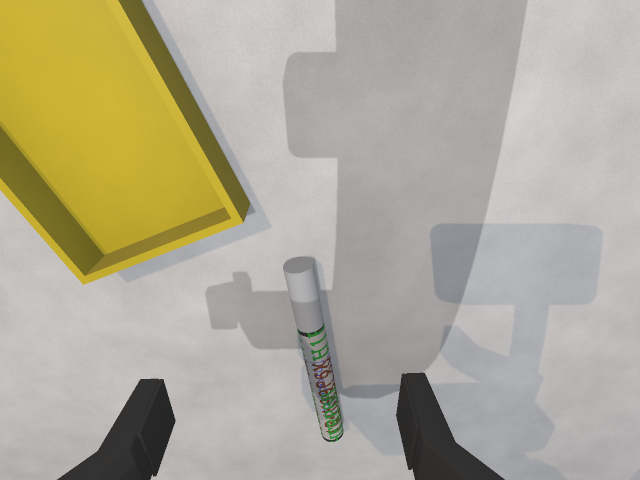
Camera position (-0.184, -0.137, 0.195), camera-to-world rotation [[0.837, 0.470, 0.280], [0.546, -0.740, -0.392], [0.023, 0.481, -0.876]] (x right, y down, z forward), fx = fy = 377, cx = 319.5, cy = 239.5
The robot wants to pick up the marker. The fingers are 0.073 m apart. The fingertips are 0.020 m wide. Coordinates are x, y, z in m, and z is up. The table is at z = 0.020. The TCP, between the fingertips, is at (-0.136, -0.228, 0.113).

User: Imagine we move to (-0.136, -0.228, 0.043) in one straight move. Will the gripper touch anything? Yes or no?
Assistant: No

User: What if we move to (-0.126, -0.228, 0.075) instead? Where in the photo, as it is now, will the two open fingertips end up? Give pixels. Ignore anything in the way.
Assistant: (222, 329) and (397, 325)

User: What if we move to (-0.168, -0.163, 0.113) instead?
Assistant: (149, 186) and (469, 182)

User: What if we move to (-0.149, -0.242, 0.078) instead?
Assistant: (153, 333) and (333, 329)
